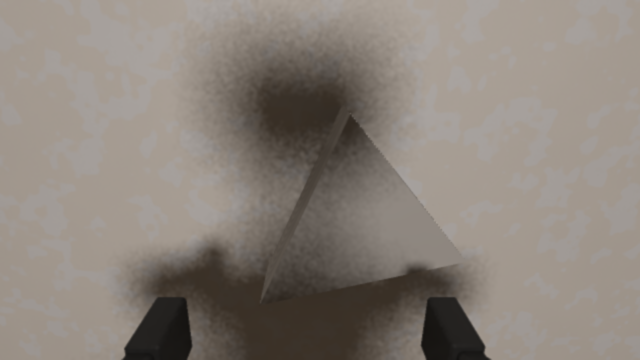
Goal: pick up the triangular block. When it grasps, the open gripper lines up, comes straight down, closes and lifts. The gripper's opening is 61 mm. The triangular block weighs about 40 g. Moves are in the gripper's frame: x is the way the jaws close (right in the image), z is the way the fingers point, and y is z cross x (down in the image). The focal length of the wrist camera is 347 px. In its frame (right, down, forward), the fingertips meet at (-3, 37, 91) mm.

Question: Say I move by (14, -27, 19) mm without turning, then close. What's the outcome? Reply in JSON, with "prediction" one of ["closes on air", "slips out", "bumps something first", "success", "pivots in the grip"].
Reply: {"prediction": "closes on air"}

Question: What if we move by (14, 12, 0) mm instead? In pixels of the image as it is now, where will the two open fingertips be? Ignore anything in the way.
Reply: (246, 359) and (468, 357)

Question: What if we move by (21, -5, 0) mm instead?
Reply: (272, 308) and (506, 307)
